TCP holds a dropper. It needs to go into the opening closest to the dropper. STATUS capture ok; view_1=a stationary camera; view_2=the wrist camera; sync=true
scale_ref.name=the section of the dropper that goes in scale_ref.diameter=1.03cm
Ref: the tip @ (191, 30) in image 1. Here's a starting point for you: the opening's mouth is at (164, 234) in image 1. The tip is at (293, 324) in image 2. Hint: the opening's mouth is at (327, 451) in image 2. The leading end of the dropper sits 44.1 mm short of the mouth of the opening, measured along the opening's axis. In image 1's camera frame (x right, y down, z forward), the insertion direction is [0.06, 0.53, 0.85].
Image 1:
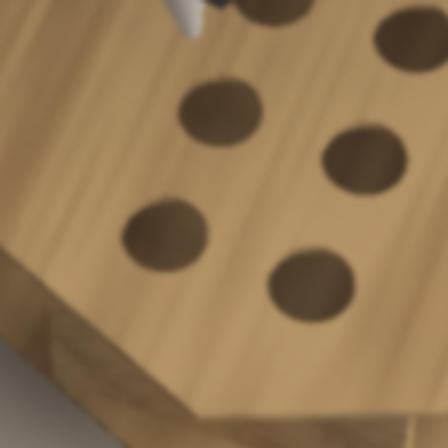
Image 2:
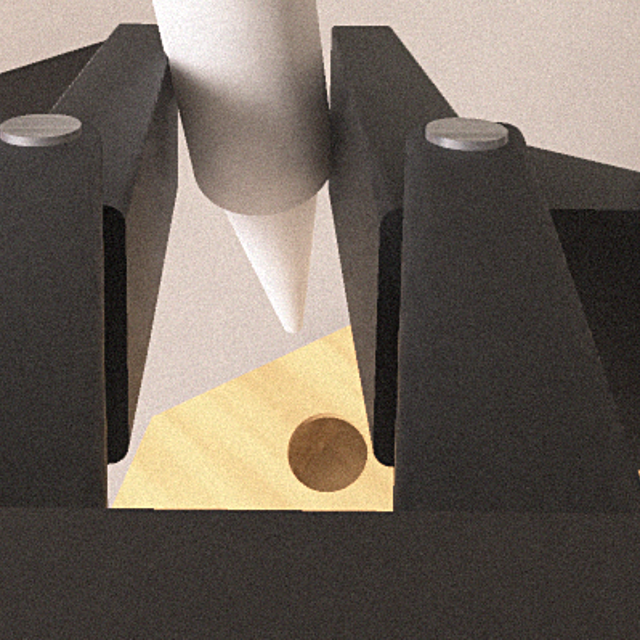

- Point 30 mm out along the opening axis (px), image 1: (163, 106)
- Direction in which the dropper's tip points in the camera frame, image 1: [0.18, 0.48, 0.86]
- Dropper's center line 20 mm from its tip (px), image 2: (271, 202)
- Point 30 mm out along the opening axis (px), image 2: (305, 352)
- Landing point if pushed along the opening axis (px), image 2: (327, 477)
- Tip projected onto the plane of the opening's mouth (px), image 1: (191, 225)

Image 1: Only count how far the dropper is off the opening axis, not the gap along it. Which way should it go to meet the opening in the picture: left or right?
Left

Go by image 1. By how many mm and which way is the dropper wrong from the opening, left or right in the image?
3.2 mm right

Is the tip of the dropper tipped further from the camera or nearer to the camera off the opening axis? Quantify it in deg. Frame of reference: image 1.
3° further

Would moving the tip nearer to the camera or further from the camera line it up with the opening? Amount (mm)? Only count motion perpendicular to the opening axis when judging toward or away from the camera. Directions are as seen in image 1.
1.3 mm nearer

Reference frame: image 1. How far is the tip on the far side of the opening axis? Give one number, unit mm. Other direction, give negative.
1.3

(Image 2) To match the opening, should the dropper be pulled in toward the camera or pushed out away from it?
Pushed out

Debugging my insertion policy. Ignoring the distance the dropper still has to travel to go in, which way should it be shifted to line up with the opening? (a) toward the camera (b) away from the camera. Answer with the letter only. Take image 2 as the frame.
b
